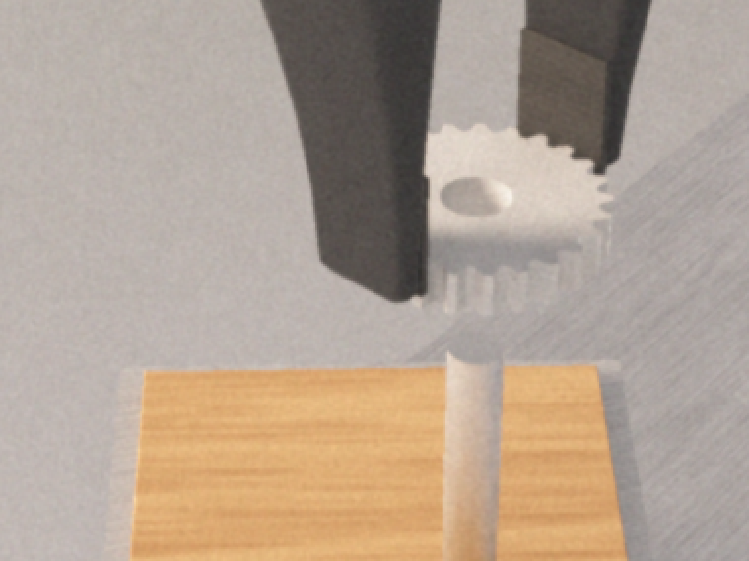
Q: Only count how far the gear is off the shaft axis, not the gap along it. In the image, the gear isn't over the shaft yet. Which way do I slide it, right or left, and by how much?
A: Right, 1 mm

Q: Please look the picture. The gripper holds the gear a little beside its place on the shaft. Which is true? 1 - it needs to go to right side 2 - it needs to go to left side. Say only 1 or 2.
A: 1
